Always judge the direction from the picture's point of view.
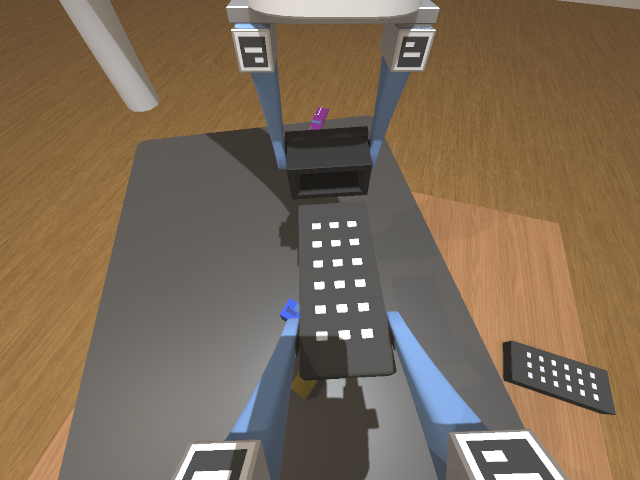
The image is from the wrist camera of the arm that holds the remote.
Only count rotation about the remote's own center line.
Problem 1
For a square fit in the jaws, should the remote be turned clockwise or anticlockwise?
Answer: anticlockwise
